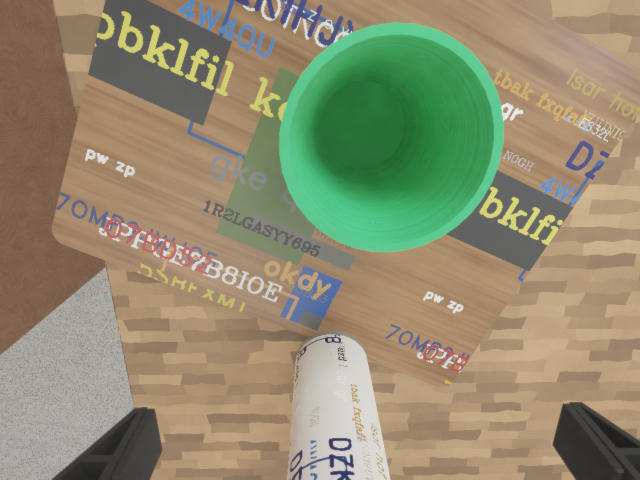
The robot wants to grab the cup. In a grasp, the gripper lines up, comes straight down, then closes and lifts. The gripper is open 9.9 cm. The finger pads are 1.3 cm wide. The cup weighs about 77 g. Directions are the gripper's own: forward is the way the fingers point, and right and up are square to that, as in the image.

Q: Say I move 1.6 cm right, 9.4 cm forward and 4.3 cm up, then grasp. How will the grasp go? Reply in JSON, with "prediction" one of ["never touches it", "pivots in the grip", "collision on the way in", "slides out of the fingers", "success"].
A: {"prediction": "success"}

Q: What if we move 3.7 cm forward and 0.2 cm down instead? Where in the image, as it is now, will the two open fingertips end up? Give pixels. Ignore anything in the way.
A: (200, 347) and (493, 344)

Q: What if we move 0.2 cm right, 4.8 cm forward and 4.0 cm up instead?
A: (201, 216) and (505, 213)
